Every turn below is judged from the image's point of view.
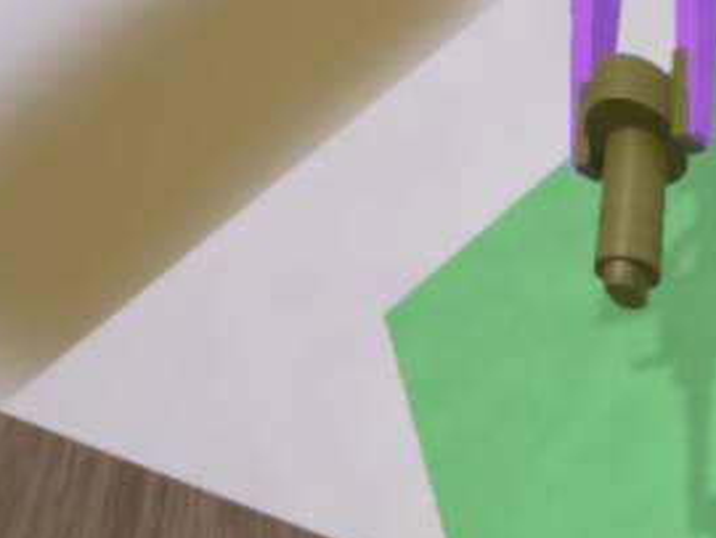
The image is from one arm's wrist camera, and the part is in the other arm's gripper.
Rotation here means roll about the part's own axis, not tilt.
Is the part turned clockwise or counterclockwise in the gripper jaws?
clockwise

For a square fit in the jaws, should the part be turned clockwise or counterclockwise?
counterclockwise
